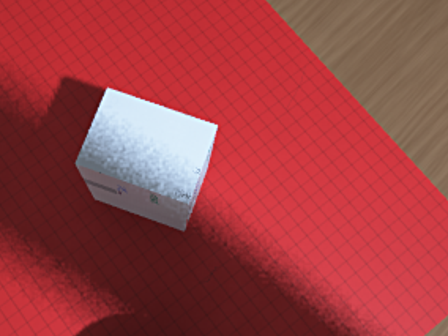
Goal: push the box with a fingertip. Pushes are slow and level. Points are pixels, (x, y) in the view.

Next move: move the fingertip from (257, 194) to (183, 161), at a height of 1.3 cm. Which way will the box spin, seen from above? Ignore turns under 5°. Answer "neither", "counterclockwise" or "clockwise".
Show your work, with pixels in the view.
In the view, it goes mostly left.
The center of mass is at (149, 166). Projected to the push's height, it's at (150, 178).
The push's line passes above the center of mass.
Pushing left, above the center of mass, turns it counterclockwise.
Answer: counterclockwise
